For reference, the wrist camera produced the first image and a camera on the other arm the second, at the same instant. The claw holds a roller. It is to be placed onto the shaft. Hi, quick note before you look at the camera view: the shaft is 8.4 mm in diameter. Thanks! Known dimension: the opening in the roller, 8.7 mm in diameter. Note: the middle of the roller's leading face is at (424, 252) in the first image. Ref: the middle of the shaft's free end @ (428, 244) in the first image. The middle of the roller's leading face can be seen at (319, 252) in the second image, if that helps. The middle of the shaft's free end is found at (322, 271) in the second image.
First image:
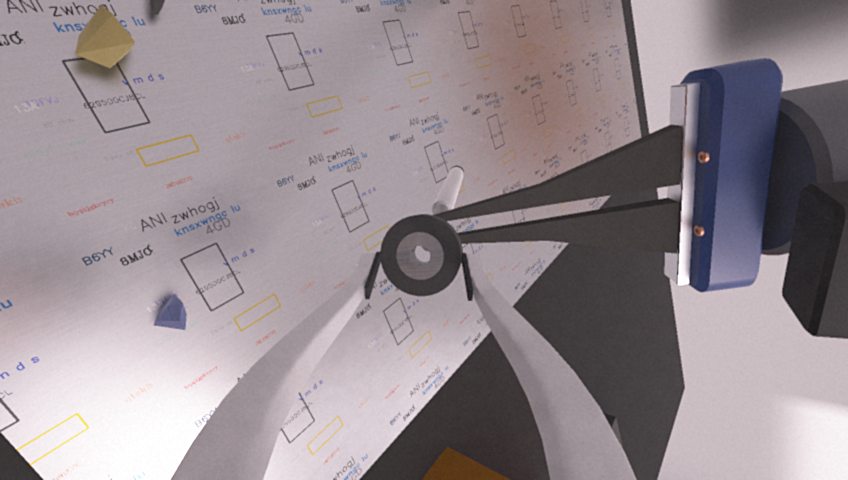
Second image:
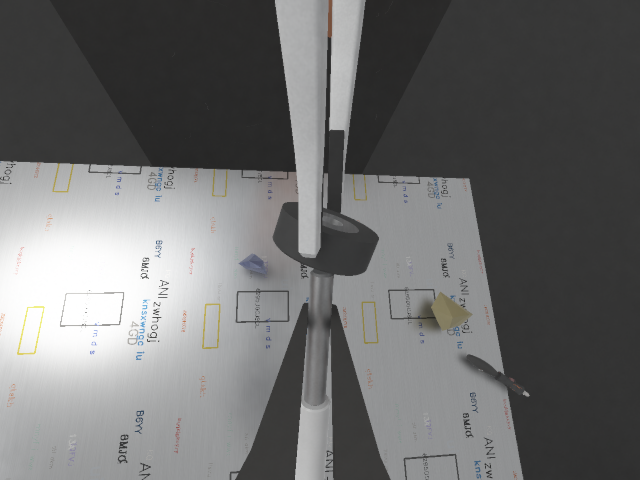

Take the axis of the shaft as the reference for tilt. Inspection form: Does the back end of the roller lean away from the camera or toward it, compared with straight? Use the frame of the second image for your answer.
The back end leans 2° toward the camera.
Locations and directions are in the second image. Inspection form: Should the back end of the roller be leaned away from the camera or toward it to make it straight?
The back end should be leaned 2° away from the camera.
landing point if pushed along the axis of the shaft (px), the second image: (318, 269)
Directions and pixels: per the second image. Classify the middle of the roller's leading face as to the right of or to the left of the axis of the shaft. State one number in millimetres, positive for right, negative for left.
-1.2
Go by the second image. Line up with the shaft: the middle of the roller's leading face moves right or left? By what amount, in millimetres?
1.2 mm right
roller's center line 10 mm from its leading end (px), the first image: (420, 255)
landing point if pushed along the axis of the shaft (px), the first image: (426, 246)
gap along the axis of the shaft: 6.4 mm
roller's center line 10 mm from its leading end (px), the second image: (329, 226)
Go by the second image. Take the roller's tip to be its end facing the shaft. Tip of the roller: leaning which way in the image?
Left
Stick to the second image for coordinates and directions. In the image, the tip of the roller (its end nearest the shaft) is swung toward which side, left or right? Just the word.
left
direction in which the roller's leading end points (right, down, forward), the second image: [-0.32, 0.90, 0.29]
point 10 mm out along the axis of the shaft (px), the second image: (323, 243)
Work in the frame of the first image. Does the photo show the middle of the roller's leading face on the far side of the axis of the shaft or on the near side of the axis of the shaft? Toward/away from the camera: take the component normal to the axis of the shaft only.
far side
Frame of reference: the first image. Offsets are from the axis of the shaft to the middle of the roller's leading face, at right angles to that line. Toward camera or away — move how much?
1.6 mm toward the camera.
